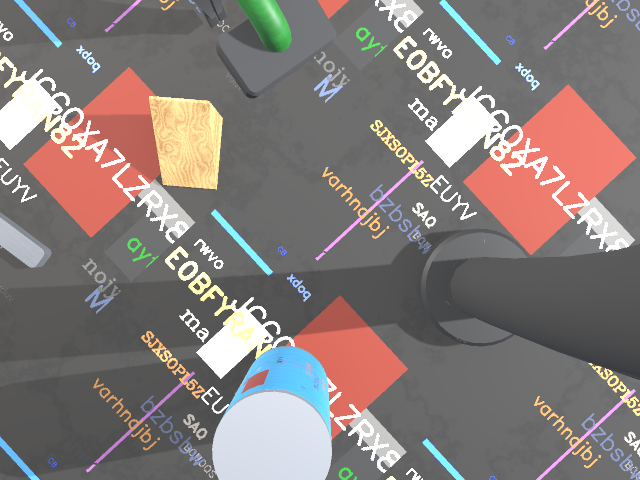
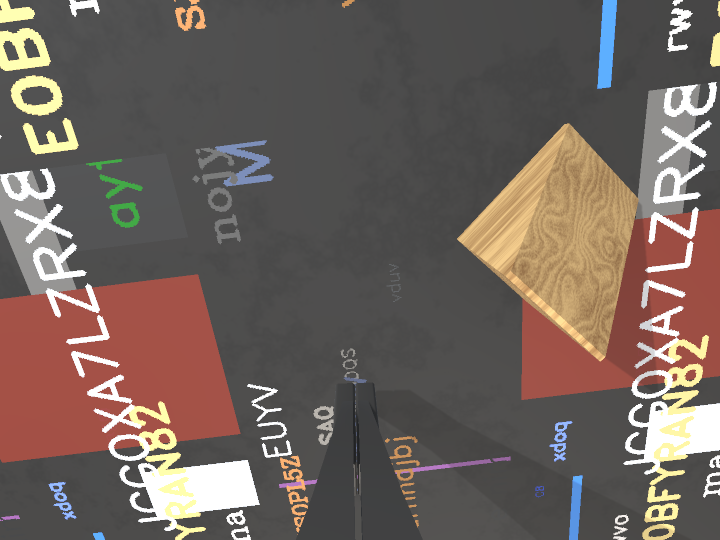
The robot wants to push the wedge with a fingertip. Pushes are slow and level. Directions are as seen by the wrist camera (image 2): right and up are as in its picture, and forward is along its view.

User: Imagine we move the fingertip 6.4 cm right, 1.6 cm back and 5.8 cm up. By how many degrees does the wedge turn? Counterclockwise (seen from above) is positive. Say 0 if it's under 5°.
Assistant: 0

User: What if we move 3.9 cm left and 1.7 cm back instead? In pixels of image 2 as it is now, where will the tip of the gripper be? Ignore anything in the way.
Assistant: (249, 412)

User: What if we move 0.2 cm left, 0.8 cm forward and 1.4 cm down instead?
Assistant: (351, 423)
